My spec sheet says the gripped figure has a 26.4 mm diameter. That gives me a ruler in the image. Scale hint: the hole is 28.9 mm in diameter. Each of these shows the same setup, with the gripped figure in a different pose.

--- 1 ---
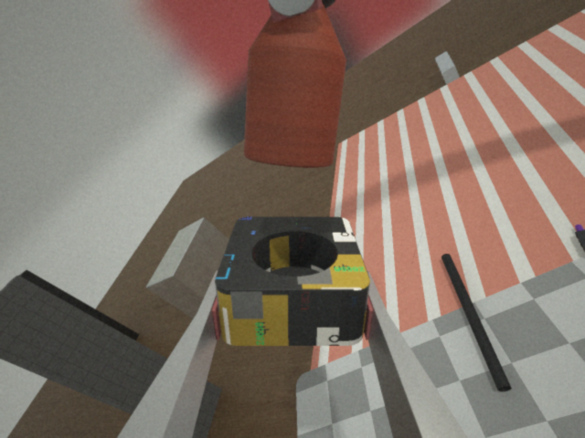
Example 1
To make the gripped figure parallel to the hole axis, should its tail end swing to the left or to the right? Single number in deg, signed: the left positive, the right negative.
5.2
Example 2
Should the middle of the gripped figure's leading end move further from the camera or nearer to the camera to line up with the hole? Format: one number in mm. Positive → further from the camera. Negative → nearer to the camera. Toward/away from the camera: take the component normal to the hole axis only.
-0.8
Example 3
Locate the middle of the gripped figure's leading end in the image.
(288, 159)
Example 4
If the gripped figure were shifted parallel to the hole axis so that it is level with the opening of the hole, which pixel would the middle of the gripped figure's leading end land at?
(289, 249)

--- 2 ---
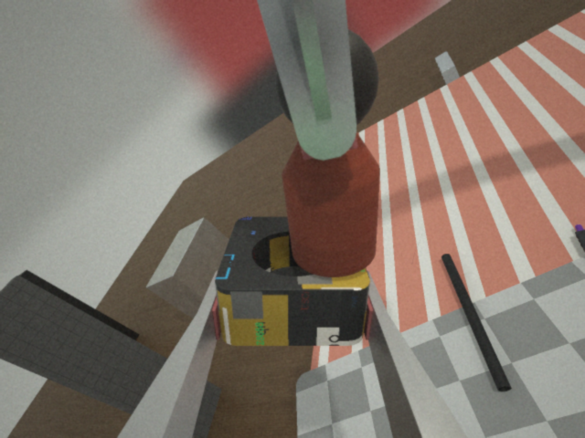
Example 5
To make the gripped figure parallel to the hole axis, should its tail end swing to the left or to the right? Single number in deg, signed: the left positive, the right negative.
-5.3
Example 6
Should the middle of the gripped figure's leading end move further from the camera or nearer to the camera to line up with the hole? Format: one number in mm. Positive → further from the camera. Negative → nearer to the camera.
3.6
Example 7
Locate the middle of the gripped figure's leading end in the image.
(333, 248)
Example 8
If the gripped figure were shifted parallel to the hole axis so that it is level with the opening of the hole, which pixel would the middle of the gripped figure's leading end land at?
(332, 258)
